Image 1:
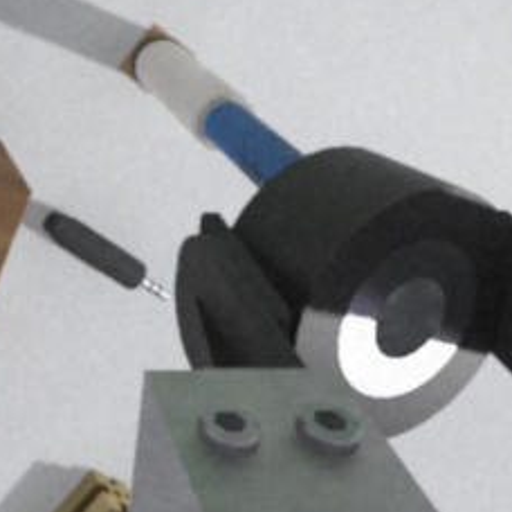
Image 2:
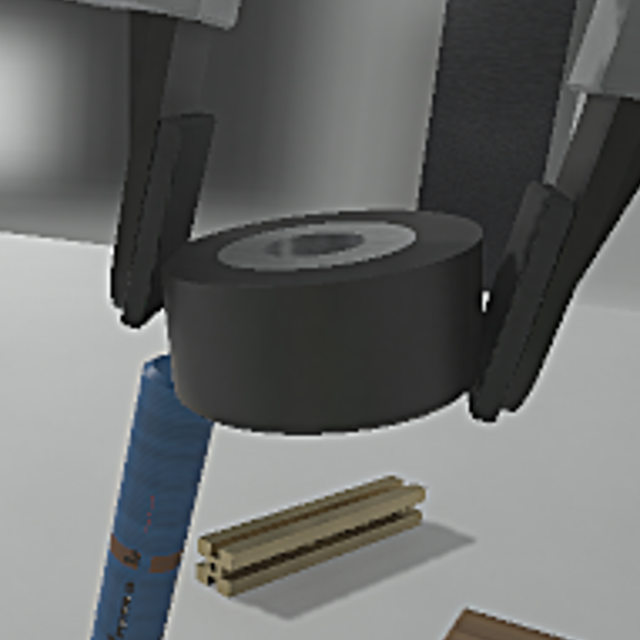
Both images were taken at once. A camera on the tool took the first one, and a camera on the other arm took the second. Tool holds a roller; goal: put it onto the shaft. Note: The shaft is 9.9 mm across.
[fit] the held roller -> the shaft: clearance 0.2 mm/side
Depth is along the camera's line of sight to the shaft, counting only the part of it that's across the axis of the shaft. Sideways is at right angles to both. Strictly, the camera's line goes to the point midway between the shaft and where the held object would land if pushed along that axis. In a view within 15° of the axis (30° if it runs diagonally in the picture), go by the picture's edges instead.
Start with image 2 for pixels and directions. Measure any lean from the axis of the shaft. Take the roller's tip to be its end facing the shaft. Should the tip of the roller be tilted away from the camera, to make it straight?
Yes
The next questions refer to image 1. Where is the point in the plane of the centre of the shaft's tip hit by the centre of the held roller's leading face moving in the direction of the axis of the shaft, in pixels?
[293, 240]
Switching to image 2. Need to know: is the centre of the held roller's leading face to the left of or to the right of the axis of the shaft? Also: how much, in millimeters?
Right, 15.2 mm
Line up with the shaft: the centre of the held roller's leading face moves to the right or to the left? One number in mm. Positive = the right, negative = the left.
-15.2
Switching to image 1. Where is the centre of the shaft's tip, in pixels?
[403, 279]
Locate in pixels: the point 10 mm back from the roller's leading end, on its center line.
[376, 299]
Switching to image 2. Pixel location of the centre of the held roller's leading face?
[322, 378]
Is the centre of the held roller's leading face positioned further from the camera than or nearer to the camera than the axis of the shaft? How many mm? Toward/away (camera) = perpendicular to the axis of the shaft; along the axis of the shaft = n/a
Nearer, 7.4 mm
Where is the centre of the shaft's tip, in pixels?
[184, 368]
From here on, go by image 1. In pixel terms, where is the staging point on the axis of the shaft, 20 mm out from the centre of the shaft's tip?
[501, 367]
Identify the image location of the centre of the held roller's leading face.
[312, 261]
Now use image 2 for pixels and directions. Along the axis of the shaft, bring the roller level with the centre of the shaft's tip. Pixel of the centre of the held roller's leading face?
[308, 424]
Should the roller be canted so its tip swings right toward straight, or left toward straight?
Left
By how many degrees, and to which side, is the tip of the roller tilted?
18° to the right
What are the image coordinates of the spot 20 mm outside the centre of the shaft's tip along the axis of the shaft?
[220, 204]
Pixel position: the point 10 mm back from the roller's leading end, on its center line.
[316, 288]
